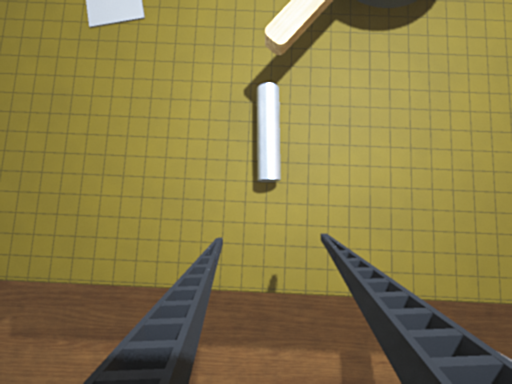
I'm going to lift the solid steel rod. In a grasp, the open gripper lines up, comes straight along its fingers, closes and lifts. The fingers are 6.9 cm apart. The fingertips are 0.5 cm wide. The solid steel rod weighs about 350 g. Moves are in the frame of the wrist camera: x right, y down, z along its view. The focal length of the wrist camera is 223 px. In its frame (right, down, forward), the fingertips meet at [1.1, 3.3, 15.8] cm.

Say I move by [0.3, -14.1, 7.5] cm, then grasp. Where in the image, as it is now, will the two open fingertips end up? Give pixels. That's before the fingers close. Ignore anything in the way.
[236, 89] and [302, 87]

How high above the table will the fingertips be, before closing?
2.0 cm

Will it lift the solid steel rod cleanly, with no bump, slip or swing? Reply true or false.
false
